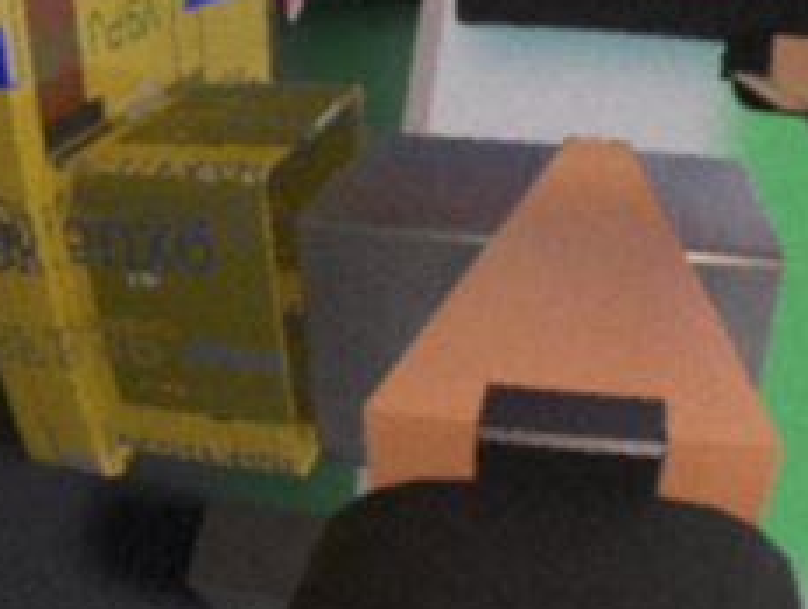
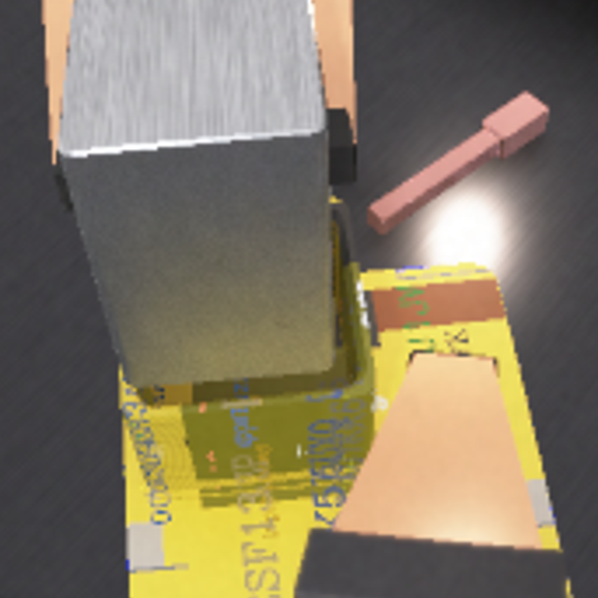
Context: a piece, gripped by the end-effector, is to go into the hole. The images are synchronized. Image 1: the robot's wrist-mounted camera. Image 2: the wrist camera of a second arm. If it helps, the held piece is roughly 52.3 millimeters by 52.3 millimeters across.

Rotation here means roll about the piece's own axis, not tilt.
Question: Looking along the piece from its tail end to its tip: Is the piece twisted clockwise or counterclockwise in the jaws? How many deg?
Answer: clockwise, 0.6°
